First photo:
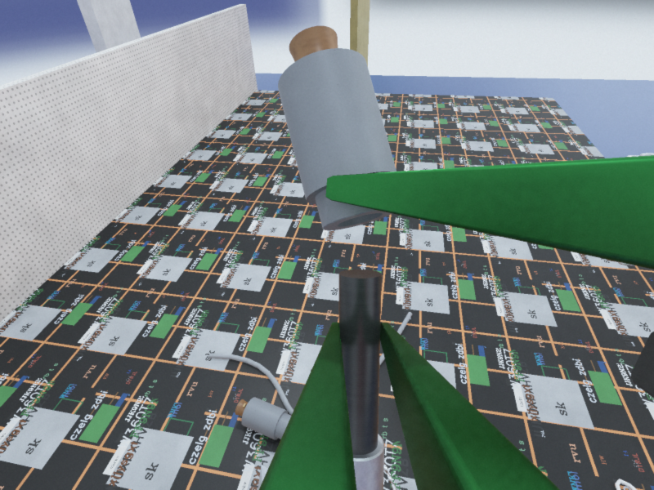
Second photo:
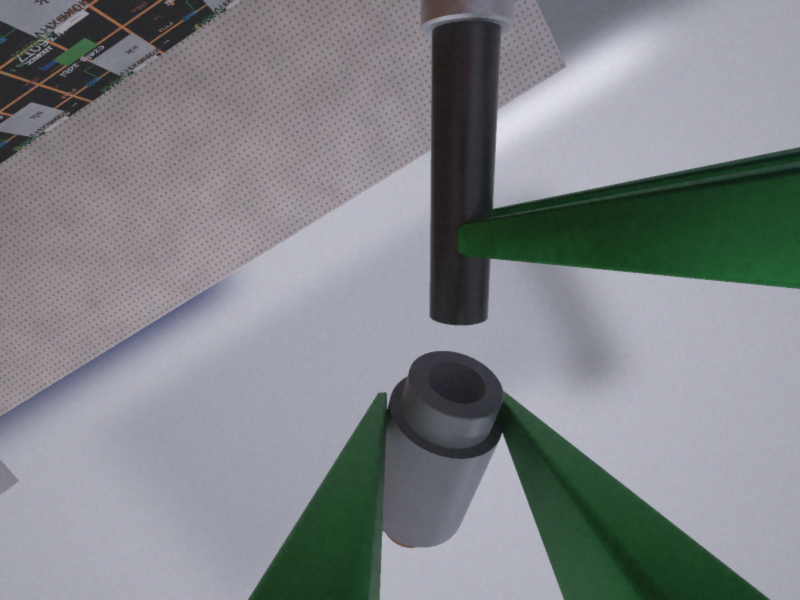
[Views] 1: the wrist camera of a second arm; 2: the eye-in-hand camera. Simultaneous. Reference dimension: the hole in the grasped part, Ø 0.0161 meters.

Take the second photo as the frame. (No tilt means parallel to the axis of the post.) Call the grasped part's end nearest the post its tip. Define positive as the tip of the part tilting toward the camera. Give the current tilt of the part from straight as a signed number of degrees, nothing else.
15

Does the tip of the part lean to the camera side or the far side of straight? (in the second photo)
It leans to the camera side, by 15°.

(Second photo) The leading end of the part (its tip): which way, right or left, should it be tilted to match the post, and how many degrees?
Left, 13°

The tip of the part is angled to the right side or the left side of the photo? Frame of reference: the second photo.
It is angled to the right side.
